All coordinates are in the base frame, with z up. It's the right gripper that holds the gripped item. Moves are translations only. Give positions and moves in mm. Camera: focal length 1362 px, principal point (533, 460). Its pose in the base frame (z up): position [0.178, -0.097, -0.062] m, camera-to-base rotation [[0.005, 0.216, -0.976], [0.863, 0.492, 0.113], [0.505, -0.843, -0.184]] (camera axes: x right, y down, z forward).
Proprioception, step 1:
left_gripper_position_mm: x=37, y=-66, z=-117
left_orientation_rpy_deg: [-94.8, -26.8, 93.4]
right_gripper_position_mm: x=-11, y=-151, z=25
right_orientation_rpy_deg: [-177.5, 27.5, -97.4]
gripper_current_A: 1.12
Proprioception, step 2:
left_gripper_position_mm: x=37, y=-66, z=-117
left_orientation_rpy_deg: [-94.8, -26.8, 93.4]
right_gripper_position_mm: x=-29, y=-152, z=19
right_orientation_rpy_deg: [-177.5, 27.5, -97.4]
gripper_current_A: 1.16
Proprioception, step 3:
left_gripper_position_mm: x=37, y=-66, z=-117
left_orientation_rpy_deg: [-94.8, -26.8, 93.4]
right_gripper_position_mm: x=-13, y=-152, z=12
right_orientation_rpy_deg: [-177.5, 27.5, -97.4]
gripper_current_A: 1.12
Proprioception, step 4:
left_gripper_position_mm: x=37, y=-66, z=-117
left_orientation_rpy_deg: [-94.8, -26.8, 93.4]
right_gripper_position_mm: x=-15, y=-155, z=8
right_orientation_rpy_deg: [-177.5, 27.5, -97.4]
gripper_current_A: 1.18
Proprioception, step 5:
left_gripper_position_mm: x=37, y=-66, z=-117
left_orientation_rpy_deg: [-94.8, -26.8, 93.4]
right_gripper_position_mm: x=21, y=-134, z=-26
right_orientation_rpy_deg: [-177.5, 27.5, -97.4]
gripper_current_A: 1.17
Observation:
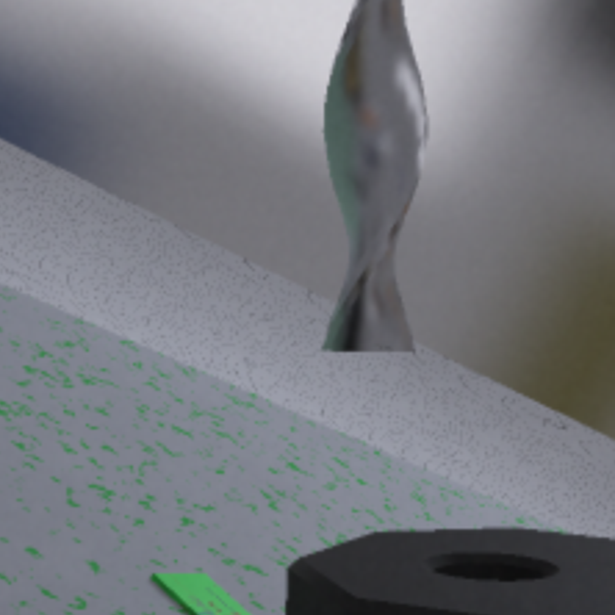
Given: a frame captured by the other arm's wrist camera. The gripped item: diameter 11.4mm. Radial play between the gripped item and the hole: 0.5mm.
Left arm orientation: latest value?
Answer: [-94.8, -26.8, 93.4]

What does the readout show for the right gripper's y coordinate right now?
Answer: -134

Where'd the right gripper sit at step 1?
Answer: x=-11, y=-151, z=25

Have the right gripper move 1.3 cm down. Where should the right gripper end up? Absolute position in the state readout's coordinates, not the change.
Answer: x=21, y=-134, z=-39
